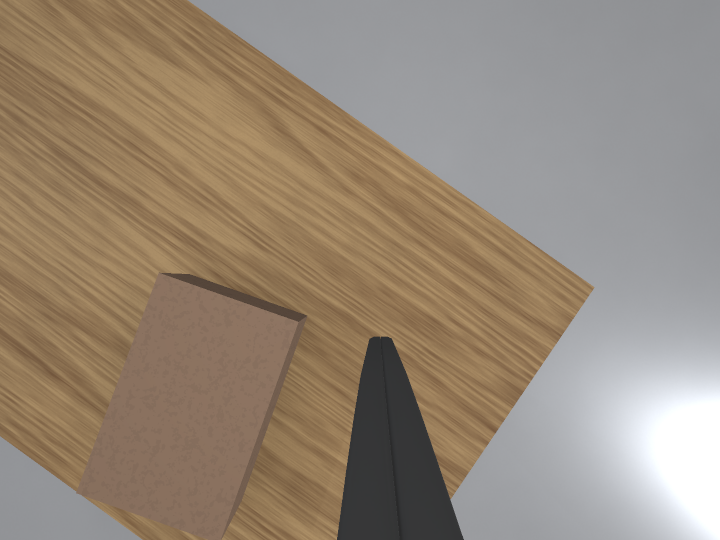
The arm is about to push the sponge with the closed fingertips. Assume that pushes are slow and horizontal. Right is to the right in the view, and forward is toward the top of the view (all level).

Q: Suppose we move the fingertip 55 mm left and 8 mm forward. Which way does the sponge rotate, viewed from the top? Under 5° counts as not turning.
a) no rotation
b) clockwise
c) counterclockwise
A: c

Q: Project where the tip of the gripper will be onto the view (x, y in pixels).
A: (250, 324)

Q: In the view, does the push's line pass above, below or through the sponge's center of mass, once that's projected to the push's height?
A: Above it

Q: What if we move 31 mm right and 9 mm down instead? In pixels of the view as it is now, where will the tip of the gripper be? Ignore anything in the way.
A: (448, 338)

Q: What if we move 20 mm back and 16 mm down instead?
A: (377, 379)

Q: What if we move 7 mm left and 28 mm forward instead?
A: (364, 276)
